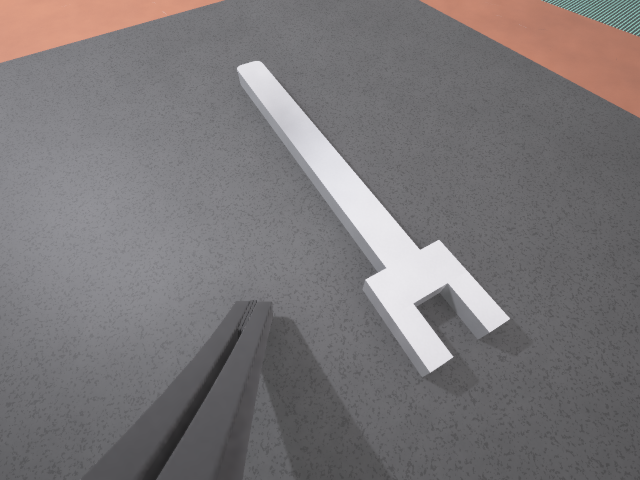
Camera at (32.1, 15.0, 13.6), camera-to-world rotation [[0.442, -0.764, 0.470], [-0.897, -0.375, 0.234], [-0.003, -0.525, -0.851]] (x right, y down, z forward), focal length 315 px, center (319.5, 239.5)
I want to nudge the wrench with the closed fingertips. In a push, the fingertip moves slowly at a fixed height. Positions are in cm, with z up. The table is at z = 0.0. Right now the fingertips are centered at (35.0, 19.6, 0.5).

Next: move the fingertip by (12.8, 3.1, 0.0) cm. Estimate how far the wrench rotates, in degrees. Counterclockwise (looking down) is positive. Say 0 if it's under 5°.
-17

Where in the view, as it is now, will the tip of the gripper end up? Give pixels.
(321, 115)
